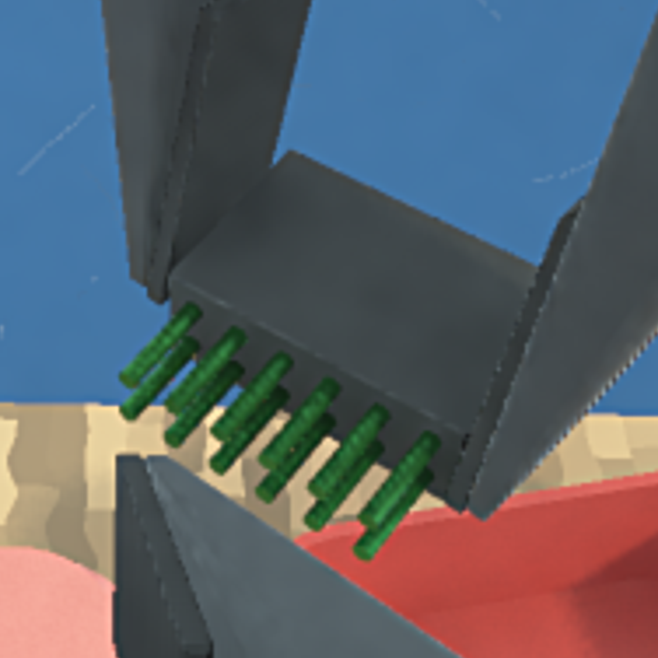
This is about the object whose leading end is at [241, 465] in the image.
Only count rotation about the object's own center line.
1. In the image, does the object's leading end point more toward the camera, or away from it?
Toward

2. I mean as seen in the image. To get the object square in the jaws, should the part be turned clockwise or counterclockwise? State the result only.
Clockwise

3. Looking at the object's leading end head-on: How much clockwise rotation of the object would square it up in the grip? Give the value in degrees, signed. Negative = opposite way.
3.8

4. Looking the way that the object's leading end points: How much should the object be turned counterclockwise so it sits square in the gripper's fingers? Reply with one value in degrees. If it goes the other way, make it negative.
3.8
